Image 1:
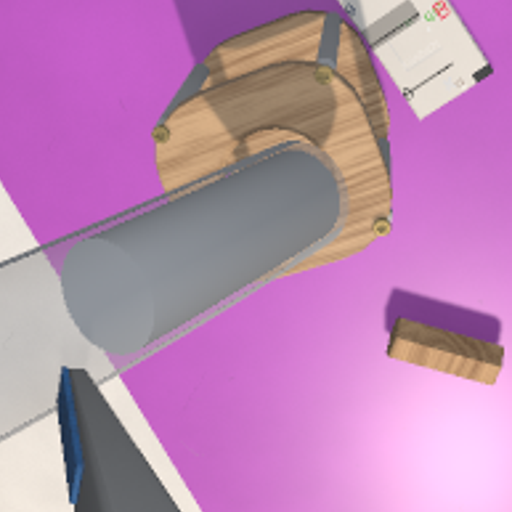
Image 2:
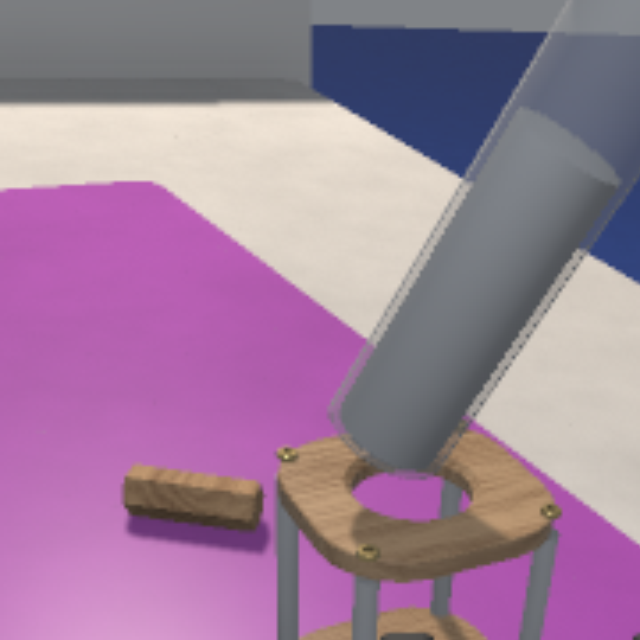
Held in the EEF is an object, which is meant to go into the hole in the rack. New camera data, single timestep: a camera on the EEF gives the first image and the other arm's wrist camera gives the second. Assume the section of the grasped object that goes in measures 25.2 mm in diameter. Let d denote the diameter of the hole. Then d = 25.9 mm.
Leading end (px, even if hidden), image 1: [302, 194]
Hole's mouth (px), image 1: [276, 183]
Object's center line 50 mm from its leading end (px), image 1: [167, 265]
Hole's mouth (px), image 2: [413, 482]
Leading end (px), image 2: [382, 440]
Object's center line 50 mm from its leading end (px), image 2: [515, 232]
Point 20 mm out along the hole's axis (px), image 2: [419, 397]
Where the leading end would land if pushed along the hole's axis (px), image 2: [380, 487]
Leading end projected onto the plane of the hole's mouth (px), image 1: [305, 175]
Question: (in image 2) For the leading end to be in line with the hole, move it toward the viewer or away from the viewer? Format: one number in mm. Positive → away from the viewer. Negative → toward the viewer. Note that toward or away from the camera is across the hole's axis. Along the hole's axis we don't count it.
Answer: +3.0
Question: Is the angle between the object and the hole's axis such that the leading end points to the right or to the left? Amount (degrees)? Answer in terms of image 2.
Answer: Left, 25.5°
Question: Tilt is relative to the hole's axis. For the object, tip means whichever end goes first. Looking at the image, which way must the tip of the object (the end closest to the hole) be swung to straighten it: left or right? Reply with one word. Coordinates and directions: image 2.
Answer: right
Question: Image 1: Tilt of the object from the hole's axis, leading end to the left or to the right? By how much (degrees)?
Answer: Right, 25.5°
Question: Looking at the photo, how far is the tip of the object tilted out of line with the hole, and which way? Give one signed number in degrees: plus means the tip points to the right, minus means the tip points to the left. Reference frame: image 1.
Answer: 25.5°
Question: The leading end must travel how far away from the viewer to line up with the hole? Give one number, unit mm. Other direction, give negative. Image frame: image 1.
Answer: +3.6
